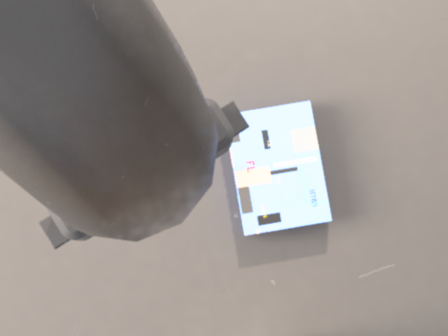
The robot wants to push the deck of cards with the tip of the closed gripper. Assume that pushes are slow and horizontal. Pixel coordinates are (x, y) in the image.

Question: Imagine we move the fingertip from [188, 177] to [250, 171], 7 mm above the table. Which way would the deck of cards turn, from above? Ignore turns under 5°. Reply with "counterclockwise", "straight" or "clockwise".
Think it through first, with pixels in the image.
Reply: In the image, it goes mostly right.
The center of mass is at [277, 168].
The push's line passes through the center of mass.
Pushing right, through the center of mass, slides it with almost no turn.
Answer: straight
